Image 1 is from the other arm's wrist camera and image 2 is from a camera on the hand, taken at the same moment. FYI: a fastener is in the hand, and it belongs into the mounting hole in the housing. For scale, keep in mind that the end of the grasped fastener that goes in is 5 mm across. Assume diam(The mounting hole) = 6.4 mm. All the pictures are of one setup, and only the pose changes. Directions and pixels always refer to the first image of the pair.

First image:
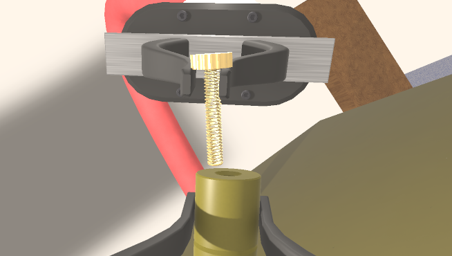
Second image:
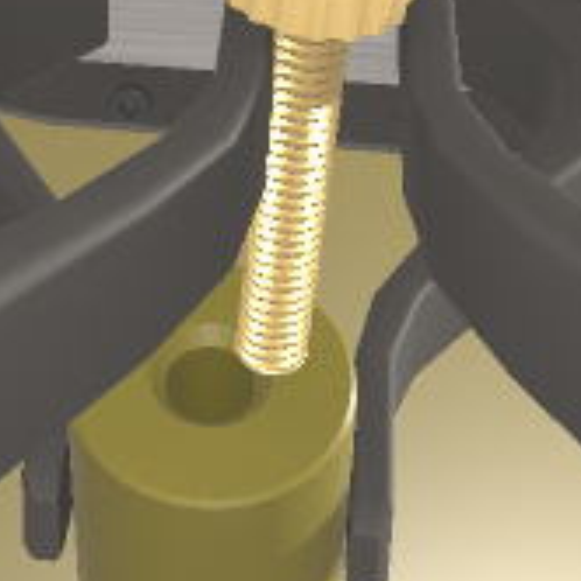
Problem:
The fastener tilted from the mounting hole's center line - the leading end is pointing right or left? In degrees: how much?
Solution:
right, 4°
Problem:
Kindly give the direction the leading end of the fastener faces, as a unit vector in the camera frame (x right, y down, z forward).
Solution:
[0.06, 0.95, 0.30]

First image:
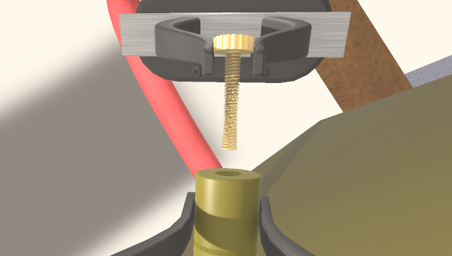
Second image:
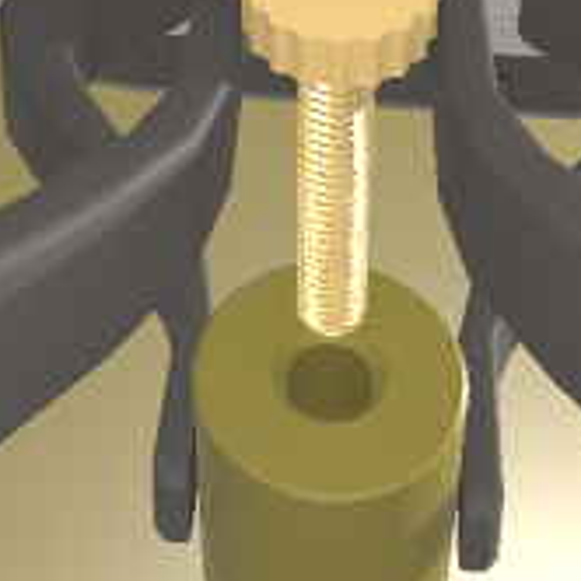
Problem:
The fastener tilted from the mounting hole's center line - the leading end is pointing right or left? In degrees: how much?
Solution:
0°
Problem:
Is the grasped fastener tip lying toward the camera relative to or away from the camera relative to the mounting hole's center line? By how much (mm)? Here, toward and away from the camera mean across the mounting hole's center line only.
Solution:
0 mm
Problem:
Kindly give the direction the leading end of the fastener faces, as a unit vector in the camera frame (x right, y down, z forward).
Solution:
[-0.02, 0.99, 0.14]

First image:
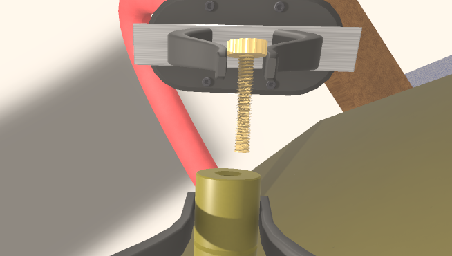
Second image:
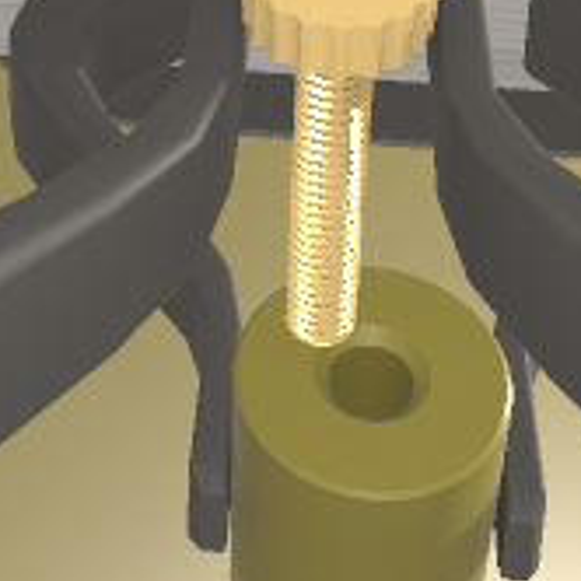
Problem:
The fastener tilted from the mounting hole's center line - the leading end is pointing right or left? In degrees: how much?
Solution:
0°
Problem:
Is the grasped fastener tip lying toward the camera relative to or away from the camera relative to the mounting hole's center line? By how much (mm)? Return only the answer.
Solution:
away, 1 mm
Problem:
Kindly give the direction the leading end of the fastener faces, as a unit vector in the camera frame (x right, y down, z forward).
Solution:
[-0.02, 0.99, 0.14]

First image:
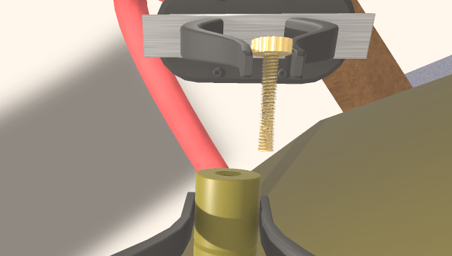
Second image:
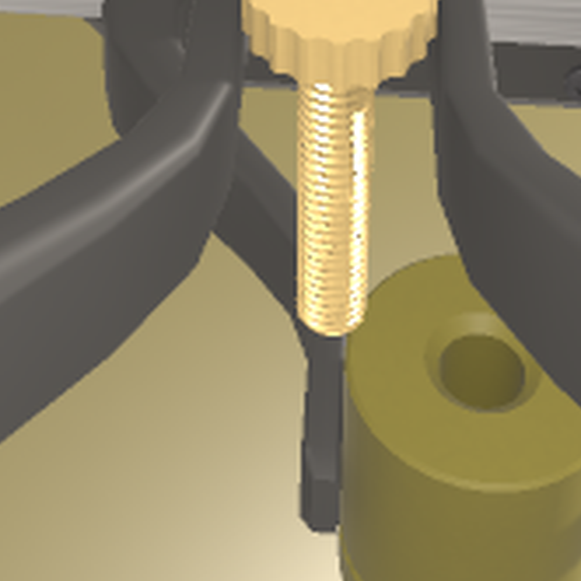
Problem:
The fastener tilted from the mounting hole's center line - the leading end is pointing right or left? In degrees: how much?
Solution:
0°
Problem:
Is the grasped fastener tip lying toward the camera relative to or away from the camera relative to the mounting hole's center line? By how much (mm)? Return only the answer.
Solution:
away, 2 mm
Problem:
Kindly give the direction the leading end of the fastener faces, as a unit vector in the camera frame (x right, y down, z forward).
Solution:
[-0.02, 0.99, 0.14]
